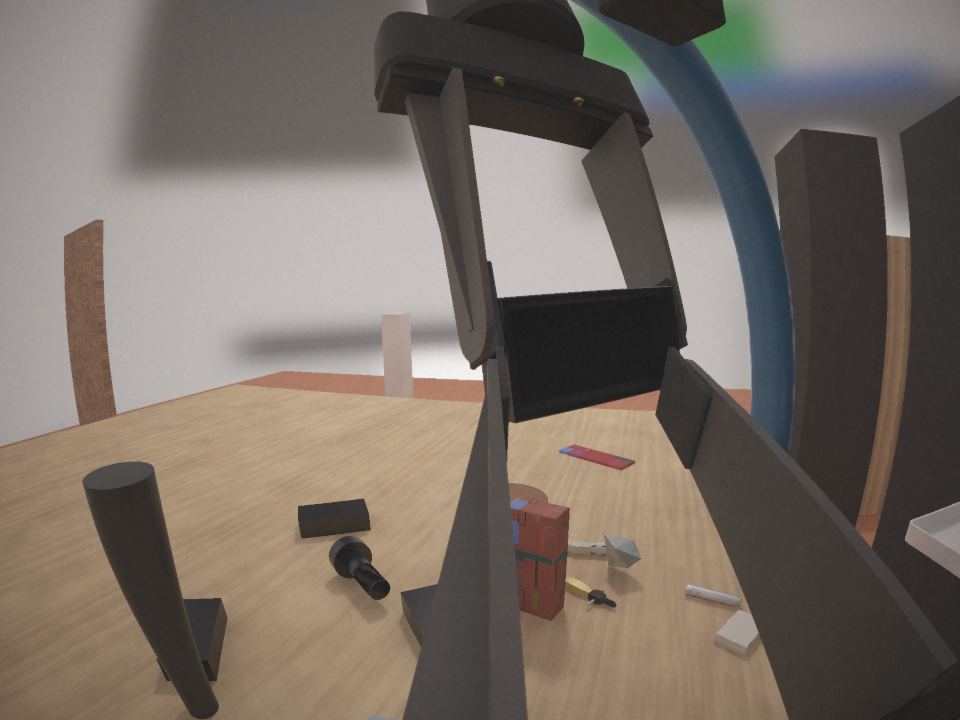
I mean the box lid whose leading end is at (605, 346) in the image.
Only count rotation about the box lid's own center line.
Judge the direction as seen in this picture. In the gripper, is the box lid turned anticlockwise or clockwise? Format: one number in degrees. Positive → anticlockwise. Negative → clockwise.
6
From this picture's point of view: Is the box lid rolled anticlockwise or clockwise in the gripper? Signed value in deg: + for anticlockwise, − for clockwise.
6
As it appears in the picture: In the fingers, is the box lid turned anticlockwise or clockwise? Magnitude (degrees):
Anticlockwise, 6°
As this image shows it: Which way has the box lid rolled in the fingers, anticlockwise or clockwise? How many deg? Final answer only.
Anticlockwise, 6°
